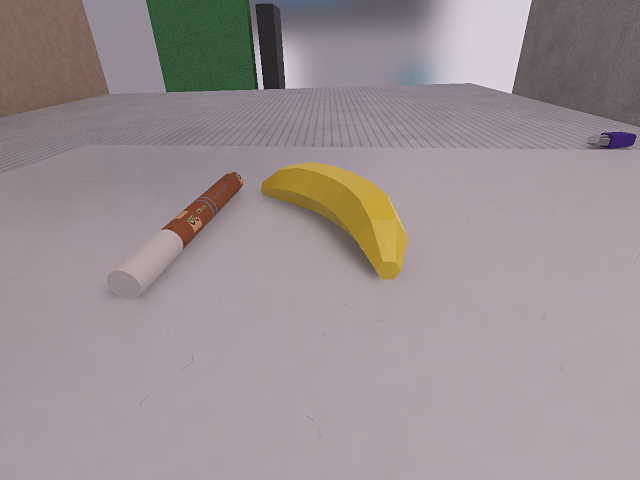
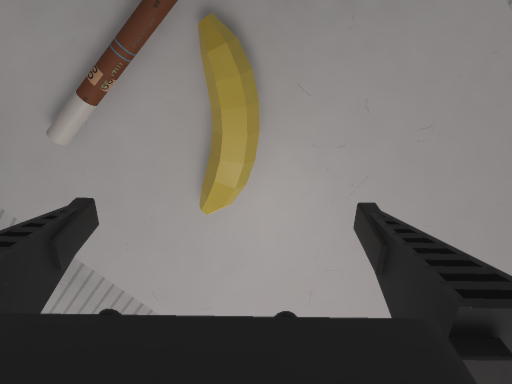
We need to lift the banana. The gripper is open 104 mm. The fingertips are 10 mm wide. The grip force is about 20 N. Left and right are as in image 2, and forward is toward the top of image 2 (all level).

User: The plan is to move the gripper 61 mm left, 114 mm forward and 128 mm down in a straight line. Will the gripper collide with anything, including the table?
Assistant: No
